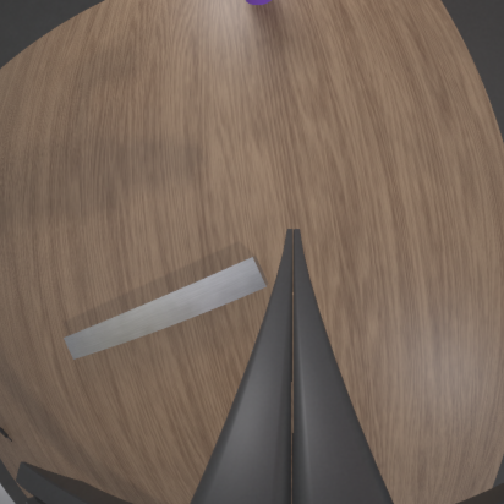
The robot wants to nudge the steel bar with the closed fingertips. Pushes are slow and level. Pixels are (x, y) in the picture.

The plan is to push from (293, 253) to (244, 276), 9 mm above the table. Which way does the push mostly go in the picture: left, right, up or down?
left

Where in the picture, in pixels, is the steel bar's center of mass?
(146, 318)

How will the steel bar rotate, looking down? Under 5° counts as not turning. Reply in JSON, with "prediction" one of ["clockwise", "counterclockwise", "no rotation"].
{"prediction": "no rotation"}
